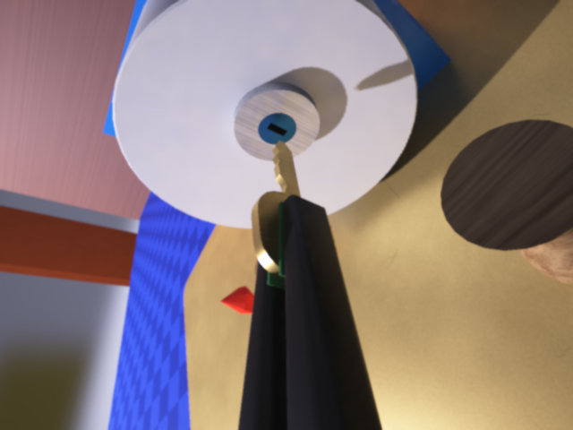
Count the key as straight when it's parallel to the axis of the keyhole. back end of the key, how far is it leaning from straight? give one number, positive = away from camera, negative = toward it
+2°
